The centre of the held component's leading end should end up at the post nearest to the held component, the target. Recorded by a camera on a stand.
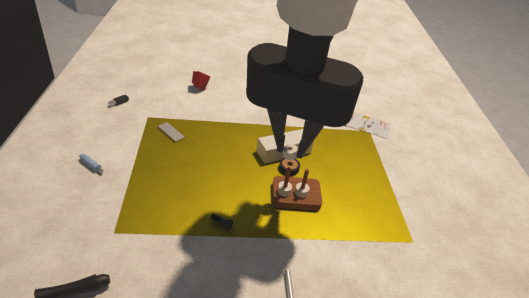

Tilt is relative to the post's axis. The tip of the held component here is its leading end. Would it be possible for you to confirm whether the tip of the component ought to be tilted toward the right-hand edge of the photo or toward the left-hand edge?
It ought to be tilted toward the left-hand edge.

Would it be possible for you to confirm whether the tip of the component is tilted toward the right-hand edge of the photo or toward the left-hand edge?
It is tilted toward the right-hand edge.

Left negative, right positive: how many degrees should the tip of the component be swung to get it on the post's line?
-11°
